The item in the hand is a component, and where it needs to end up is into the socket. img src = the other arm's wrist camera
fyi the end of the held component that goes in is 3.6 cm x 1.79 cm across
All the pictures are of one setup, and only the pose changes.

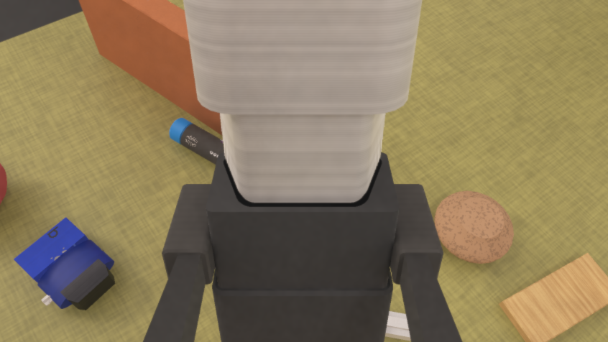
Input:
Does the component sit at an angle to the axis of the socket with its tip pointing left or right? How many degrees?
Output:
0°
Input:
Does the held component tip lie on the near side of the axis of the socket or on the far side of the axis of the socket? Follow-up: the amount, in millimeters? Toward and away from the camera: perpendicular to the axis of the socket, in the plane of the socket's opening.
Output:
0 mm
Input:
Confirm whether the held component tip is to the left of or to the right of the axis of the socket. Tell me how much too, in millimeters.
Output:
0 mm

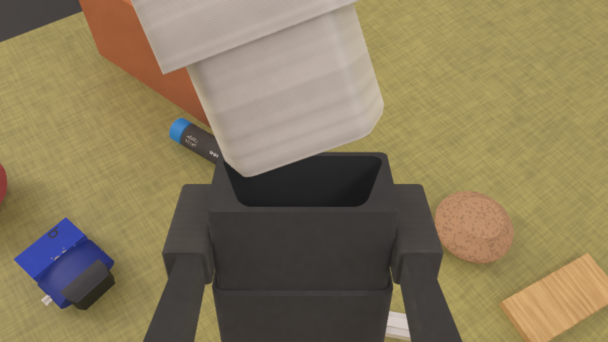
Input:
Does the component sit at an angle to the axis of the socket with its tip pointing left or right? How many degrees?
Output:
Right, 20°
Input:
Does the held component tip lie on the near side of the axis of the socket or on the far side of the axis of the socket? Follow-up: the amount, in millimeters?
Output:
Near side, 4 mm
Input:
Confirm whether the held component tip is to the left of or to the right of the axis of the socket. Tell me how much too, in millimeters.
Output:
Right, 1 mm

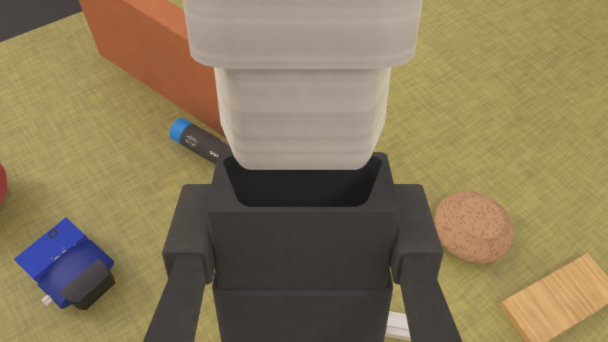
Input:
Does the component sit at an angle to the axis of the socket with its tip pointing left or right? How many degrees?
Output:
0°
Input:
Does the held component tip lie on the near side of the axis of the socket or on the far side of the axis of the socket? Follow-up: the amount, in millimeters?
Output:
0 mm
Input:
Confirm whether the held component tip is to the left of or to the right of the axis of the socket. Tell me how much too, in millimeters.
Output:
0 mm

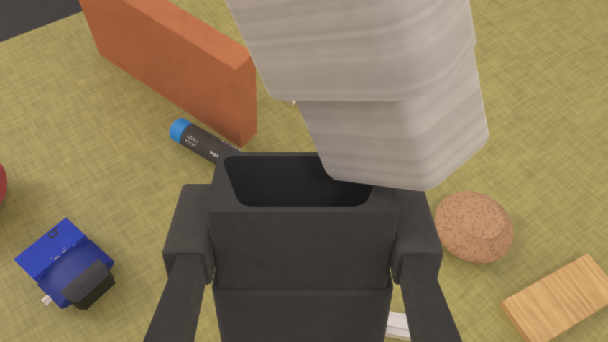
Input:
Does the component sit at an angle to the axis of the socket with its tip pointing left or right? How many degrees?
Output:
Right, 21°
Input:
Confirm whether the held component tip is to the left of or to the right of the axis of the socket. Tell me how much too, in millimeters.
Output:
Right, 19 mm

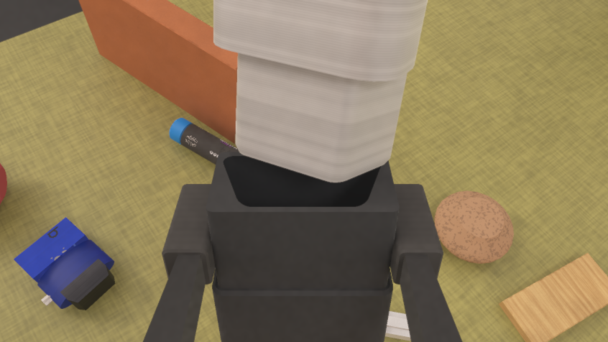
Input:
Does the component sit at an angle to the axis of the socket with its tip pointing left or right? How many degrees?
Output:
Left, 5°
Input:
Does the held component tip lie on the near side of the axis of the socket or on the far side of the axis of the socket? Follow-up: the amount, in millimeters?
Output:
Far side, 4 mm
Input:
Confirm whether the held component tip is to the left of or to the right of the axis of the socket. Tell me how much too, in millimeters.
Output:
0 mm
